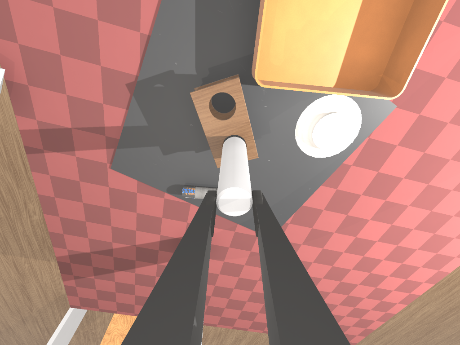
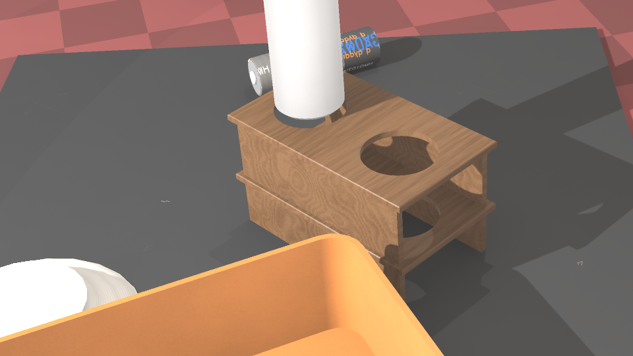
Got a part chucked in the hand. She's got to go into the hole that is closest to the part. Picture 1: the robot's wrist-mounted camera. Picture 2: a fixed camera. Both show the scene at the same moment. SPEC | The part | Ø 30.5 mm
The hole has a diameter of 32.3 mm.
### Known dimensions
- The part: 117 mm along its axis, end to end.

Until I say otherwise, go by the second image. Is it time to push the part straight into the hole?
Yes. It's lined up and straight, so push it straight in.
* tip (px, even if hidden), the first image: (234, 147)
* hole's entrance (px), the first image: (234, 146)
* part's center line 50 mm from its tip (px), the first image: (234, 165)
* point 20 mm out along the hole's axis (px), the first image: (234, 153)
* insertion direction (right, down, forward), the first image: [0.01, -0.53, 0.85]
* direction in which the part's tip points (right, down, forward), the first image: [0.01, -0.53, 0.85]
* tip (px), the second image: (309, 103)
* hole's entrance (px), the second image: (310, 107)
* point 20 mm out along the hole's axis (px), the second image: (306, 68)
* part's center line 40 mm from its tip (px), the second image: (302, 21)
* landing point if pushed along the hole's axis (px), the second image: (310, 107)
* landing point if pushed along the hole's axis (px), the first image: (234, 146)
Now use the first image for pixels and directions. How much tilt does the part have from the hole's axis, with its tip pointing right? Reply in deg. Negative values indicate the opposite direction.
0
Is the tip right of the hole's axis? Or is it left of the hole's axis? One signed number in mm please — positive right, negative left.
0.0
